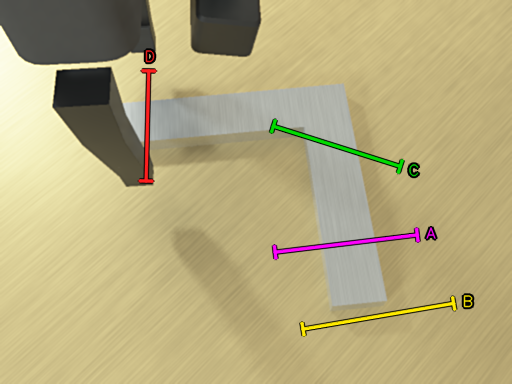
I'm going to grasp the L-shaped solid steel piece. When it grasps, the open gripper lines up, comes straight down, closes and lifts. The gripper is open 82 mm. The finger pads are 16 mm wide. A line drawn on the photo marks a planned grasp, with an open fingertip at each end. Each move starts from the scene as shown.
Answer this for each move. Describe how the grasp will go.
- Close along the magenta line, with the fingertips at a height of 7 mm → It swings in the fingers, since they grip too far from its center of mass.
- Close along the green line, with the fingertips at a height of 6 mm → A finger hits the L-shaped solid steel piece on the way in.
